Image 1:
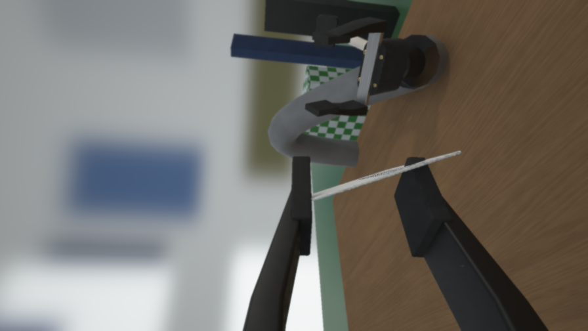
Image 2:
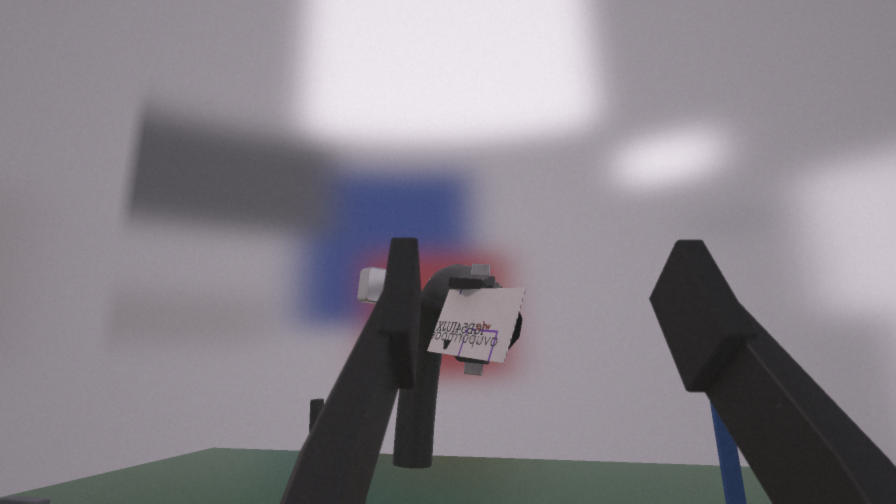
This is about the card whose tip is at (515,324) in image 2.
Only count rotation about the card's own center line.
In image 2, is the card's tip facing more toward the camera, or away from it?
Toward
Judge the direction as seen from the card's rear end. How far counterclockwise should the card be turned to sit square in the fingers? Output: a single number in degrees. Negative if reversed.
-18
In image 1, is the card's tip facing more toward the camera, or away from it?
Away
